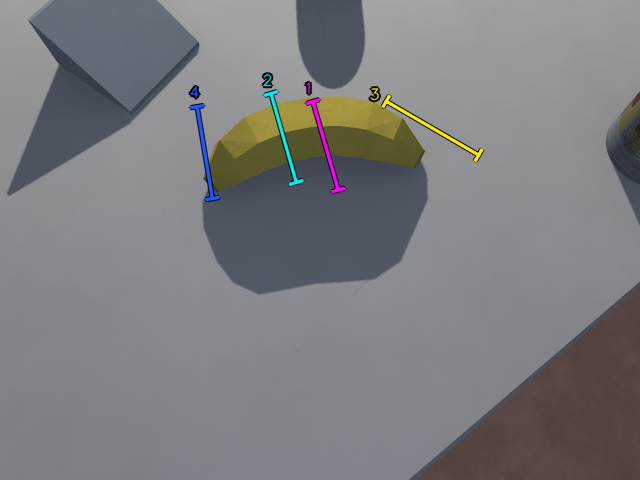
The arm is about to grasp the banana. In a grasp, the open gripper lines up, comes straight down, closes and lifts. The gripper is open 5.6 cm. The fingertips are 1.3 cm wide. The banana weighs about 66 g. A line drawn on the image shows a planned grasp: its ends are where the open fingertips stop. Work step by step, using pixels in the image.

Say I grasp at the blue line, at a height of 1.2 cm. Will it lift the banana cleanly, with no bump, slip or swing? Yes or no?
Open fingertips: (197, 106) and (212, 198)
Way in: clear.
The fingers overlap it by 0.7 cm from their tips.
They meet a corner or a slope.
That's too steep for friction to hold.
Answer: No
